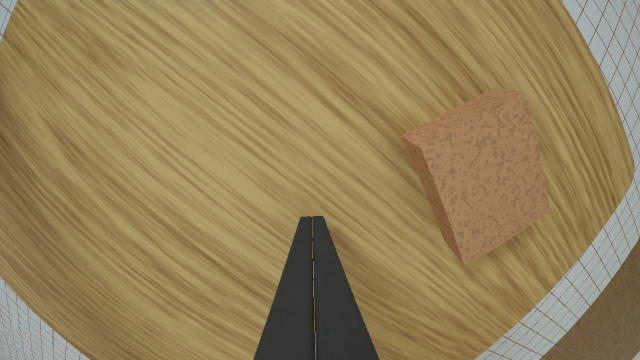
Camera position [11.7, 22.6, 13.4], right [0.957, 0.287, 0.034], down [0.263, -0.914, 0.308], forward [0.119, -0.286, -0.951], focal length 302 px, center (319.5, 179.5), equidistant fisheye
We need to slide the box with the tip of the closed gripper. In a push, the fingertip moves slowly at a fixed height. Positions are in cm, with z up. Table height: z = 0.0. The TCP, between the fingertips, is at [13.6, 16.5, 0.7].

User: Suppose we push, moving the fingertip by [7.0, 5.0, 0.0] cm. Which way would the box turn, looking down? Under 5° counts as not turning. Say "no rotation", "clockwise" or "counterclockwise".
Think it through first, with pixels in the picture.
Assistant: The push goes from [312, 227] to [477, 170].
In the picture, it goes mostly right.
The center of mass is at [483, 175]. Projected to the push's height, it's at [476, 171].
The push's line passes through the center of mass.
Pushing right, through the center of mass, slides it with almost no turn.
Answer: no rotation

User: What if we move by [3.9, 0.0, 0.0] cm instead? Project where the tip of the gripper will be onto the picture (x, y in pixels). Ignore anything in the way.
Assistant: [387, 245]

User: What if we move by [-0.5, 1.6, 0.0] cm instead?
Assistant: [310, 195]

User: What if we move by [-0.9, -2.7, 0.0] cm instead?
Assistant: [279, 268]
